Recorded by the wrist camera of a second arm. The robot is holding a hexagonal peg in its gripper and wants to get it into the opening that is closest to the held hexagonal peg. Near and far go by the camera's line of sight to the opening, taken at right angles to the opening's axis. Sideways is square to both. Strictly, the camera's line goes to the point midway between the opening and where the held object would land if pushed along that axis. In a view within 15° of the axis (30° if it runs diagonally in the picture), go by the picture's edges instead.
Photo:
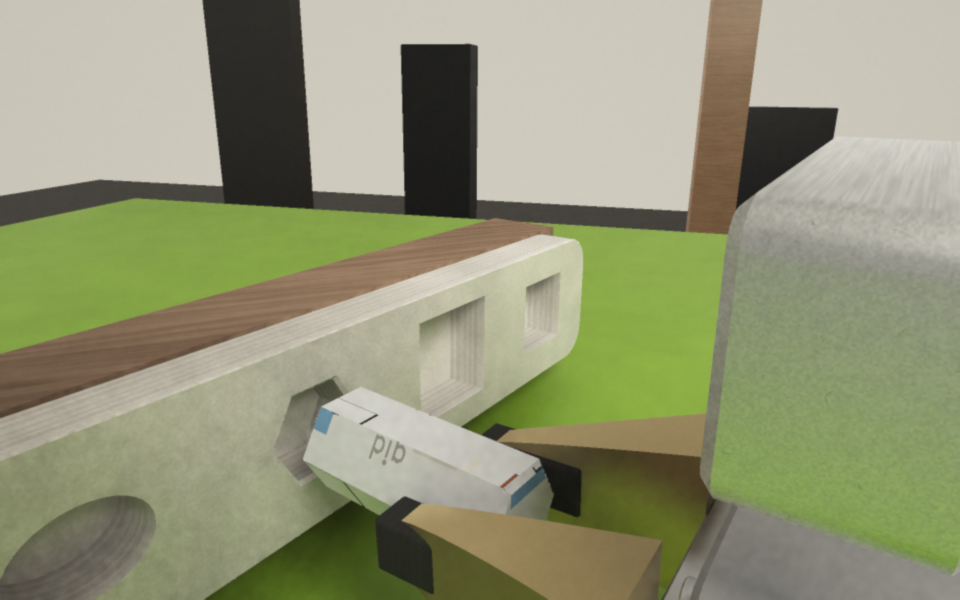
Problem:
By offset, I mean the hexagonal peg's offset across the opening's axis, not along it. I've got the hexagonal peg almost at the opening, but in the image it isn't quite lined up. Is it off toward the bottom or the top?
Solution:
top
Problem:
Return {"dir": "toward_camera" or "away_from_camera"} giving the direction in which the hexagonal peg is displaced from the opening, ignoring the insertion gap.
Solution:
{"dir": "toward_camera"}
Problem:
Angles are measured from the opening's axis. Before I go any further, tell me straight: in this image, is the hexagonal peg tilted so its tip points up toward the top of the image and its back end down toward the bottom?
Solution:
Yes
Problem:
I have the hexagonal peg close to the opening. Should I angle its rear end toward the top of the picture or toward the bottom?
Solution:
Top
